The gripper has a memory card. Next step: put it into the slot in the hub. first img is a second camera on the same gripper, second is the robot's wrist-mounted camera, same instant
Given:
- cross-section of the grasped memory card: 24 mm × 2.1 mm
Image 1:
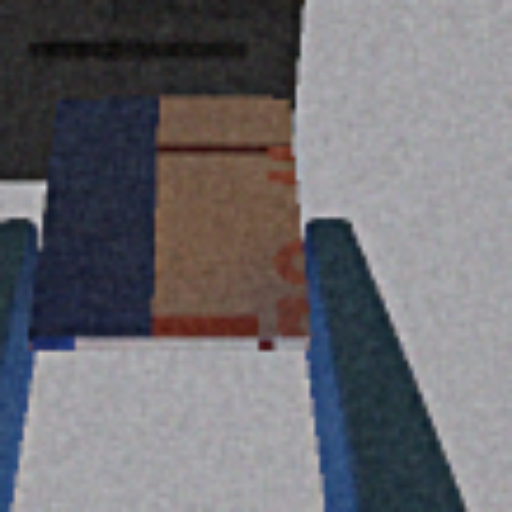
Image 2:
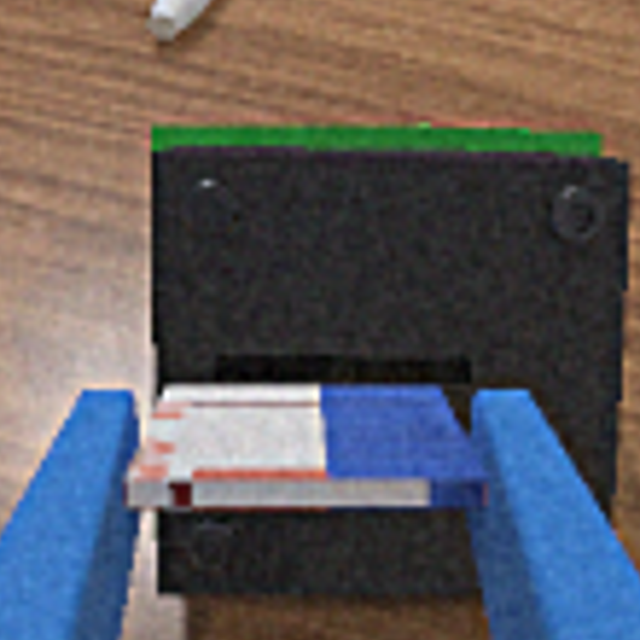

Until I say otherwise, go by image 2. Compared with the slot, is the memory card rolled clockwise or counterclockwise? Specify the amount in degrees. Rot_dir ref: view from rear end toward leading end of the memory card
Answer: 0°

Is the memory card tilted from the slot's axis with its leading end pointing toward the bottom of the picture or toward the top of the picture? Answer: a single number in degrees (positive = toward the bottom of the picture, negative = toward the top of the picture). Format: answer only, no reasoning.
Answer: 0

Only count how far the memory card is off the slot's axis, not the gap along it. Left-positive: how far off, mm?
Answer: 4.1 mm

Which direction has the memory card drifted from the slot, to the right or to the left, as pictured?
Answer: It has drifted to the left.

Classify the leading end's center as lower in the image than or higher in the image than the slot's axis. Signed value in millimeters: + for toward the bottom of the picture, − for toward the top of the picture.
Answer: 0.7
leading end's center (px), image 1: (173, 104)
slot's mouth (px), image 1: (137, 50)
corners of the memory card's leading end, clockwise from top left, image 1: (58, 97), (288, 97), (287, 112), (59, 113)
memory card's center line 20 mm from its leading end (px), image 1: (171, 243)
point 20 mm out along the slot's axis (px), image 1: (131, 170)
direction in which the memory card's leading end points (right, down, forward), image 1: [0.00, -0.76, 0.64]
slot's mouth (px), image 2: (344, 369)
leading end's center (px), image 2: (302, 398)
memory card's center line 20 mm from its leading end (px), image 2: (304, 451)
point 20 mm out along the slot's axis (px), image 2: (353, 412)
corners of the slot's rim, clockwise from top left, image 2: (215, 355), (471, 357), (470, 383), (216, 381)
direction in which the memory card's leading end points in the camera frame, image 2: [0.00, -0.24, 0.97]
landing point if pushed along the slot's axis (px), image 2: (301, 376)
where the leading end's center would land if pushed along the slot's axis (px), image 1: (174, 44)
